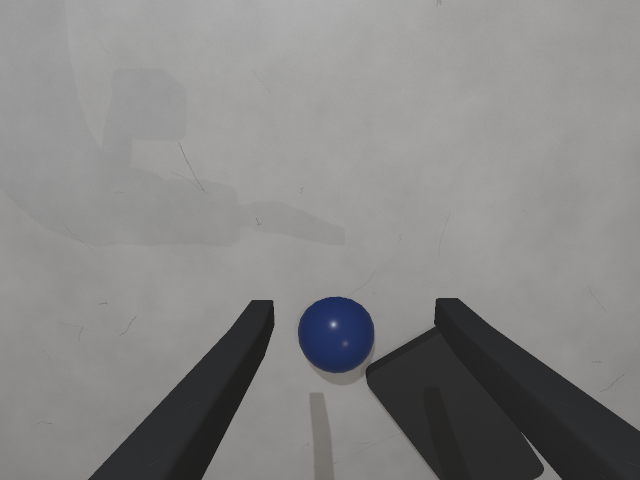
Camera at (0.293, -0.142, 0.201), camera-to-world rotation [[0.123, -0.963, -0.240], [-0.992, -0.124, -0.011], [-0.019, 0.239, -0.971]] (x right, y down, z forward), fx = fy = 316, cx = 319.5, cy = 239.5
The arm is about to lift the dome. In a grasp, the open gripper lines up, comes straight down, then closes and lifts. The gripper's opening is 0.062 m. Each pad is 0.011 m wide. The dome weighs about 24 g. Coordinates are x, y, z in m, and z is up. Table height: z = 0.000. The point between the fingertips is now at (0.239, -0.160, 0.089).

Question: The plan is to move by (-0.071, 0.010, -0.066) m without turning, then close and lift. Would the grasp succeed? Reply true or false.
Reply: false
